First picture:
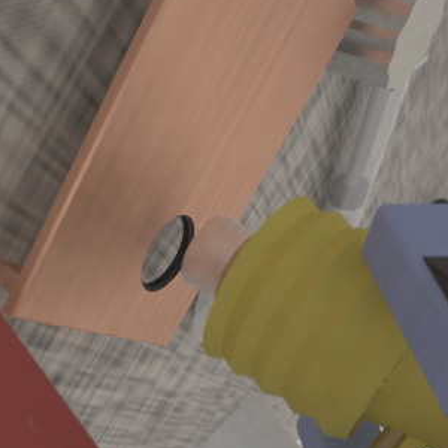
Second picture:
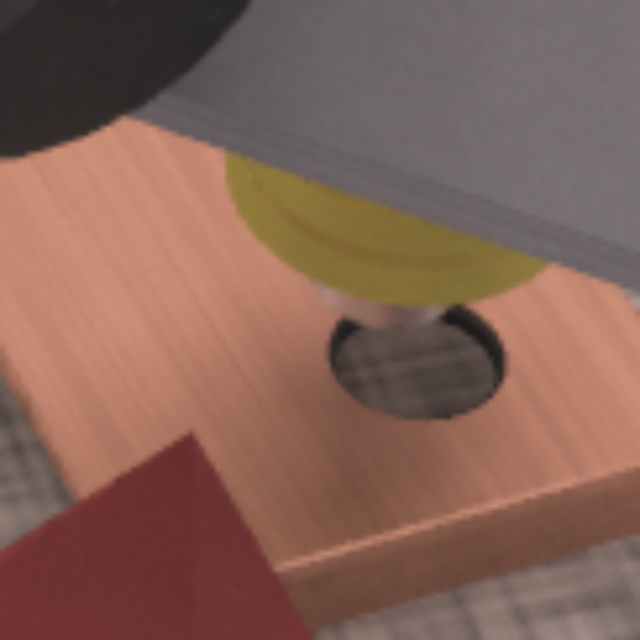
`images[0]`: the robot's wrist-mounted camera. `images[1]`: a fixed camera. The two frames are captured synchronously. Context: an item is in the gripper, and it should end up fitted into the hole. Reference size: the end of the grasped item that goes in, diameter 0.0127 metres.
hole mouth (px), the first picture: x=168, y=254
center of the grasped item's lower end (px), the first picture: x=203, y=249
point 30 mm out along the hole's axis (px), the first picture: x=318, y=338
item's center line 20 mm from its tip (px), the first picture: x=307, y=309
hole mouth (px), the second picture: x=417, y=356
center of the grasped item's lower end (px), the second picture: x=384, y=276
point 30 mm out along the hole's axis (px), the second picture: x=454, y=84
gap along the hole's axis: 6 mm
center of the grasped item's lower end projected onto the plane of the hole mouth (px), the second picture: x=376, y=333
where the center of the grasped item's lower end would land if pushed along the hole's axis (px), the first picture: x=174, y=233

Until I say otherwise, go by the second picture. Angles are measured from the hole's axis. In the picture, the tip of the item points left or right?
left

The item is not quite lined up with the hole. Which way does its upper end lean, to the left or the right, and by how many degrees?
To the right, 3°

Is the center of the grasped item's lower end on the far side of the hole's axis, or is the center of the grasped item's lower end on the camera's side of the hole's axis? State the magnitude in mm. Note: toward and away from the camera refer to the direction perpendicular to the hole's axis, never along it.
2 mm to the far side

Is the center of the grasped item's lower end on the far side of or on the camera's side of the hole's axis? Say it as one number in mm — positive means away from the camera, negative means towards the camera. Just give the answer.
2

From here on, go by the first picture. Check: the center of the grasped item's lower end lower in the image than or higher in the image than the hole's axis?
higher

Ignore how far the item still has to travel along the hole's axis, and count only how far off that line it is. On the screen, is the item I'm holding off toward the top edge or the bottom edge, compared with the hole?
top
